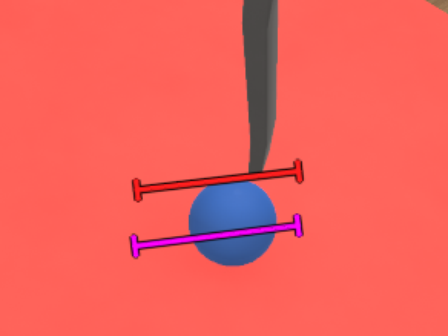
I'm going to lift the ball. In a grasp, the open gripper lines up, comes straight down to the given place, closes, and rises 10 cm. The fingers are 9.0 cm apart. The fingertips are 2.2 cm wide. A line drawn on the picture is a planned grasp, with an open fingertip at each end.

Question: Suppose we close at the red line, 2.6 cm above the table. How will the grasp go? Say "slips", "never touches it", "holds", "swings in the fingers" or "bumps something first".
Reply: slips
